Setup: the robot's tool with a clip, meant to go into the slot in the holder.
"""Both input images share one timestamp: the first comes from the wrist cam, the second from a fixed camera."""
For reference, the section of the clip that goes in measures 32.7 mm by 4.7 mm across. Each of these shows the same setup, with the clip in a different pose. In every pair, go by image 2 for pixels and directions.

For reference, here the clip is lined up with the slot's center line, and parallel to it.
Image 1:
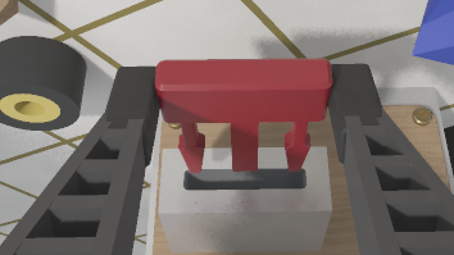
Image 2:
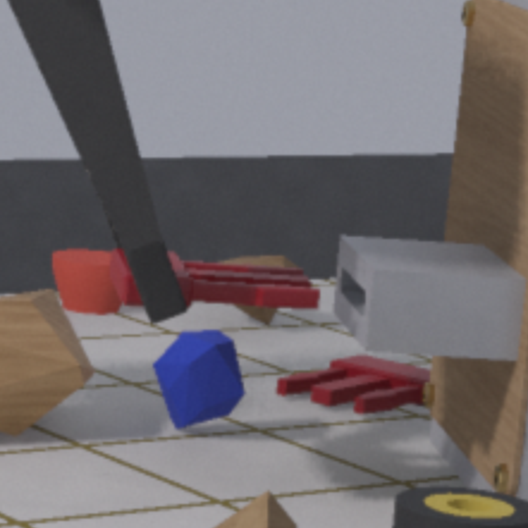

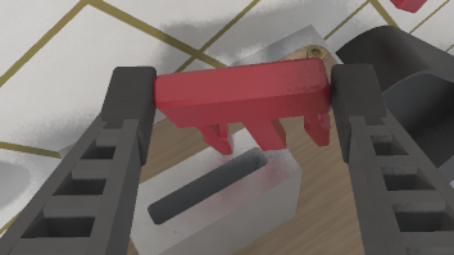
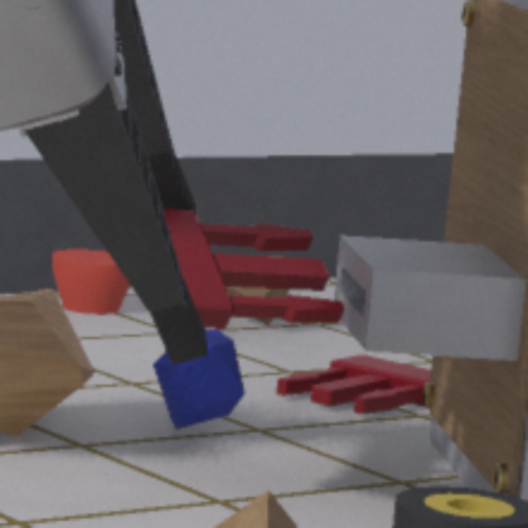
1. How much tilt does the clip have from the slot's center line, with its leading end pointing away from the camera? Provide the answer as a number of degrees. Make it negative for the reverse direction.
15.5

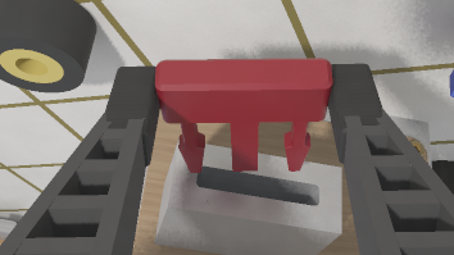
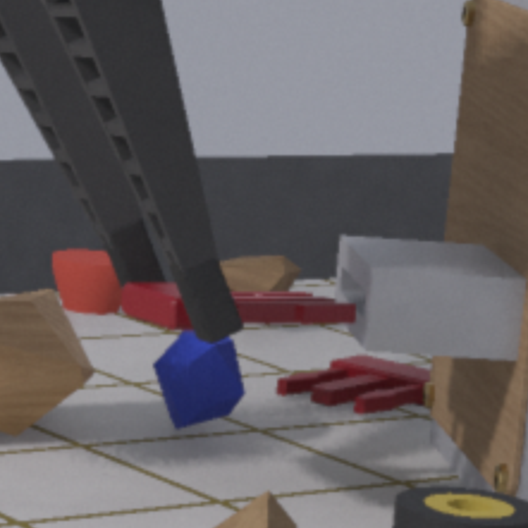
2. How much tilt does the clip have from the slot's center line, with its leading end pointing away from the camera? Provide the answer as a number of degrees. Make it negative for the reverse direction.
12.5

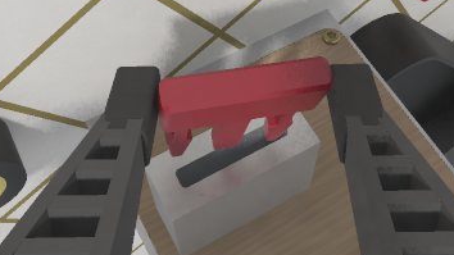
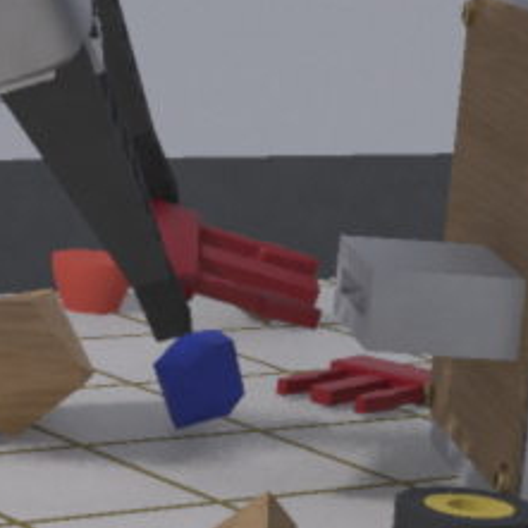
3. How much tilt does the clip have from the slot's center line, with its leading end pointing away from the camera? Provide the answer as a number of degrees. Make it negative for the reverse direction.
0.6

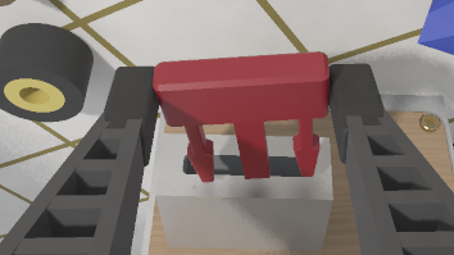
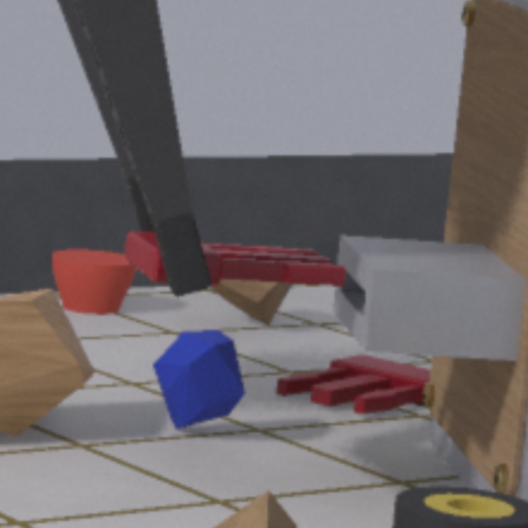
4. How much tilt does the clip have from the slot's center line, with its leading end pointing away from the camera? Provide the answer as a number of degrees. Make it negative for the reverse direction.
5.2
